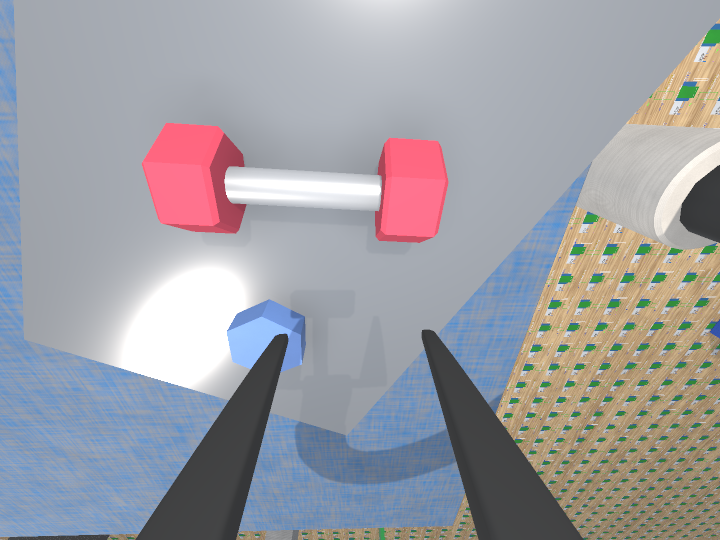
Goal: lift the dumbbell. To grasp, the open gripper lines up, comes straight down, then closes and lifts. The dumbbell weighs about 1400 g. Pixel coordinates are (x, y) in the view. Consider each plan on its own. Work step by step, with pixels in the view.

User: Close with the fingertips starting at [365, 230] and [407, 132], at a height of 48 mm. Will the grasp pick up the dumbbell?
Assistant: Way in: clear.
The fingers overlap it by 13 mm from their tips.
They meet a corner or a slope.
That's too steep for friction to hold.
Answer: No

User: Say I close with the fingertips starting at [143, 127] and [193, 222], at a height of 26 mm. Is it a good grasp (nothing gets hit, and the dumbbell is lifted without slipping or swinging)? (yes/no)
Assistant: Way in: a finger hits the dumbbell at [185, 229].
Answer: no
